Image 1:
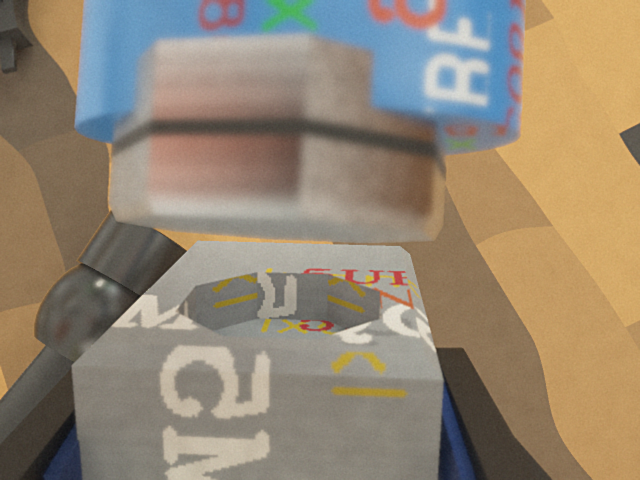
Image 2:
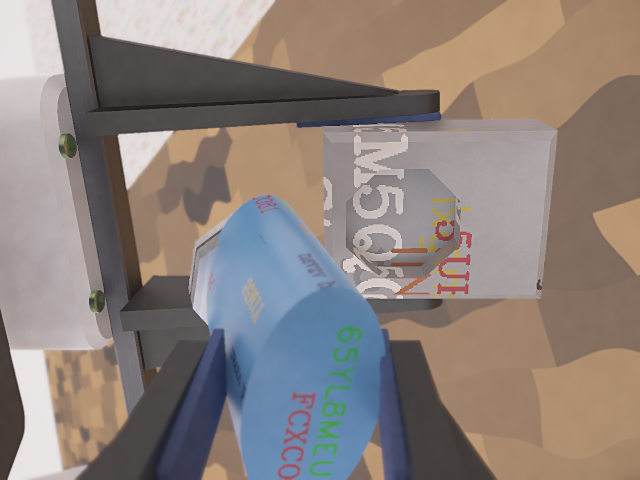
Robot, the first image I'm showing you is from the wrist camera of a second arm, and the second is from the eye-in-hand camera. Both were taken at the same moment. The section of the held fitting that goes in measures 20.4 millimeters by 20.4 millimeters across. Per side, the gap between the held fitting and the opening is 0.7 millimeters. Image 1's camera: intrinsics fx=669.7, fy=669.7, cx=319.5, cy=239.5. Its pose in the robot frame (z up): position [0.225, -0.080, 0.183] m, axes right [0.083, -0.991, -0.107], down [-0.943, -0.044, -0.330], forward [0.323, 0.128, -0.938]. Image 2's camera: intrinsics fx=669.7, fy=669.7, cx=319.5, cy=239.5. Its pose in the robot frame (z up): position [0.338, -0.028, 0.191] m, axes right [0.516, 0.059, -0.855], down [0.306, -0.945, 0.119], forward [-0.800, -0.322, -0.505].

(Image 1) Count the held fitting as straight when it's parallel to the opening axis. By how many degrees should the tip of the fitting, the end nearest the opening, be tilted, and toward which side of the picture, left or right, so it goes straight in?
3.2° to the right

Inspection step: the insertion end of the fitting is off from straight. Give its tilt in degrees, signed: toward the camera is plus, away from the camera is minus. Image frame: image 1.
16.9°

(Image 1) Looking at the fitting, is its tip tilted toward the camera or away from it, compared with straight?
toward

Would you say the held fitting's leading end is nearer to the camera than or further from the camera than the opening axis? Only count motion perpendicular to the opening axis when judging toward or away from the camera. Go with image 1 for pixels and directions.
Nearer
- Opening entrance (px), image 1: [282, 300]
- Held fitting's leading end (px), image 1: [280, 231]
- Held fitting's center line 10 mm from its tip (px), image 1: [289, 81]
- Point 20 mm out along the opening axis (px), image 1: [282, 118]
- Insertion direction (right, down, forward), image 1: [-0.01, 0.97, 0.24]
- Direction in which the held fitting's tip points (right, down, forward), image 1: [-0.05, 1.00, -0.06]
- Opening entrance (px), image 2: [402, 224]
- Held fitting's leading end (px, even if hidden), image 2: [249, 267]
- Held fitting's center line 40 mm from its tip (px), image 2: [306, 388]
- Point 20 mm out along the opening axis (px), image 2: [413, 261]
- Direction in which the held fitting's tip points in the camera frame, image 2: [-0.27, -0.33, 0.91]
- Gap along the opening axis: 14.4 mm
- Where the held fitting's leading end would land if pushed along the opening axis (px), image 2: [259, 240]
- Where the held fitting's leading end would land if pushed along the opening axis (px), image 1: [281, 429]
